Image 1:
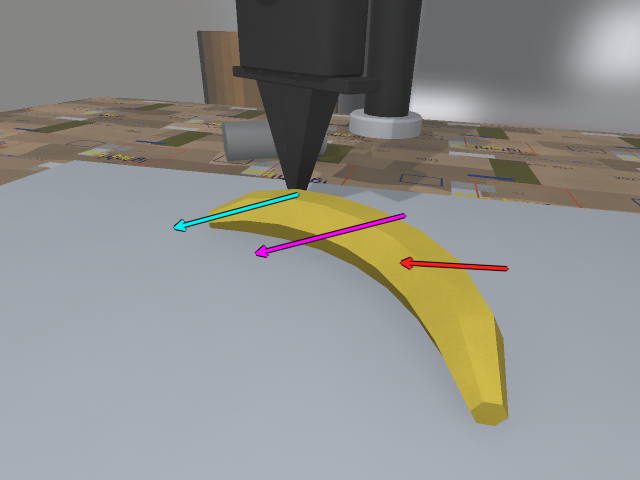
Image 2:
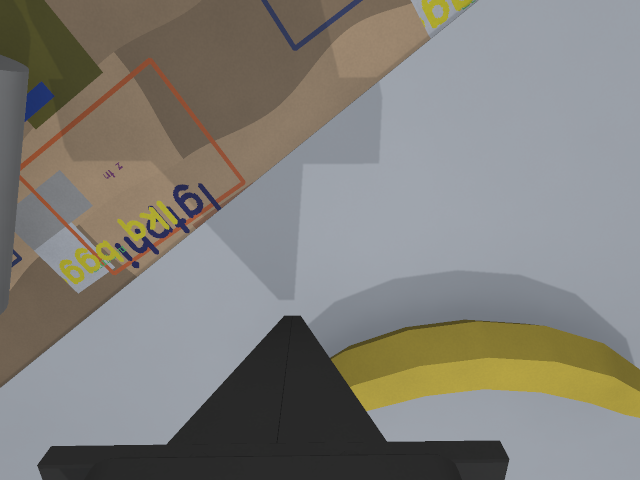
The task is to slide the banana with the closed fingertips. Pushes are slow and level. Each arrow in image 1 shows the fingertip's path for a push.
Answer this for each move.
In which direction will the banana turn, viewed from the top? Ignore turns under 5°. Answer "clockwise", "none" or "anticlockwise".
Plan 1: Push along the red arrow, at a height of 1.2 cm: clockwise
